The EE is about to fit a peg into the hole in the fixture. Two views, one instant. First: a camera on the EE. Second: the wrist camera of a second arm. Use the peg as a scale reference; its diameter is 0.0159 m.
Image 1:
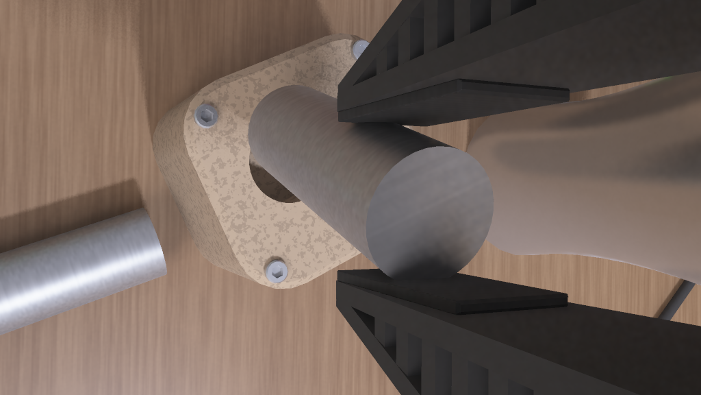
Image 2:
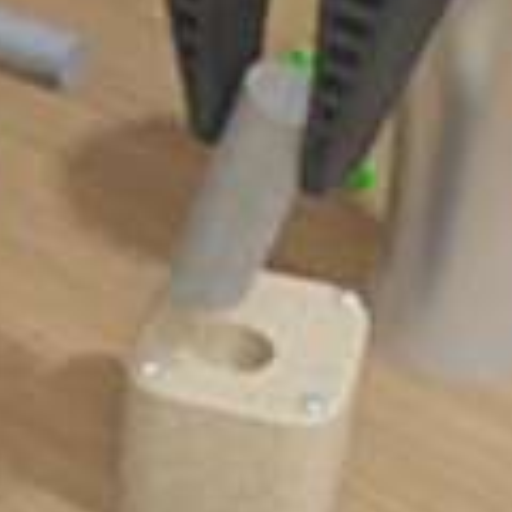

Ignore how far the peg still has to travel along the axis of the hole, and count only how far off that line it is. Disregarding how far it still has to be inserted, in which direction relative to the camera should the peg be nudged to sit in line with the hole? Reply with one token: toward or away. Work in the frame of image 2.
away

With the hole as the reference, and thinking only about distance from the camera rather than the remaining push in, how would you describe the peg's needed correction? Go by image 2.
Further from the camera

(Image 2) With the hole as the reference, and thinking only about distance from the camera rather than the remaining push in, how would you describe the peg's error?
Closer to the camera than the target

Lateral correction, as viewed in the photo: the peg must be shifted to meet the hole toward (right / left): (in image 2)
Right

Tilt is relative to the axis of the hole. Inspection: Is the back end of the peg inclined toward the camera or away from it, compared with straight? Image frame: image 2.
The back end is inclined 9° toward the camera.

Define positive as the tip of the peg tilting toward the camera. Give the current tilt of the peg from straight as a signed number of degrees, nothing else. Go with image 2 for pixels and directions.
-9

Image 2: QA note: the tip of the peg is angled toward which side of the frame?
Left

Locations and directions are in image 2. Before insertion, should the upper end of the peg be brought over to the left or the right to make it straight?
left

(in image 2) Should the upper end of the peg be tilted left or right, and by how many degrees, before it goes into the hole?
Left, 13 degrees
